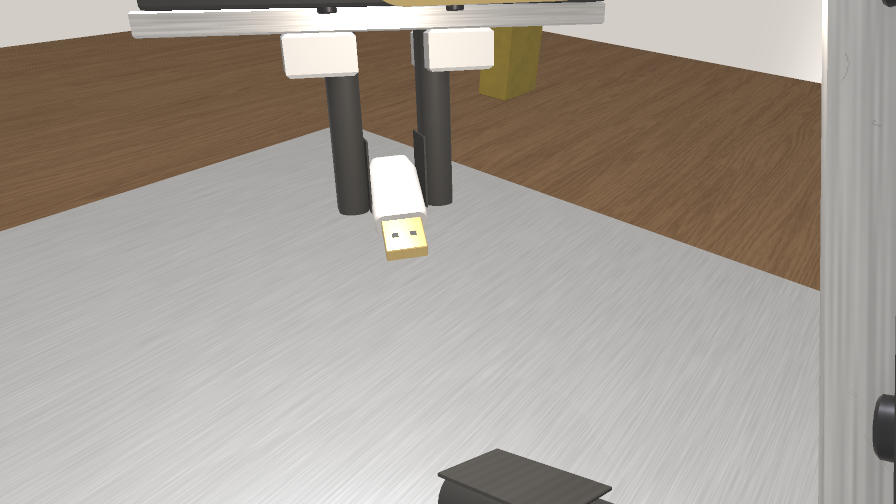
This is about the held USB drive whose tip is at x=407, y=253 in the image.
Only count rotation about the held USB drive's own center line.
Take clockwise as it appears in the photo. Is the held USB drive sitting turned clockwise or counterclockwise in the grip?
counterclockwise
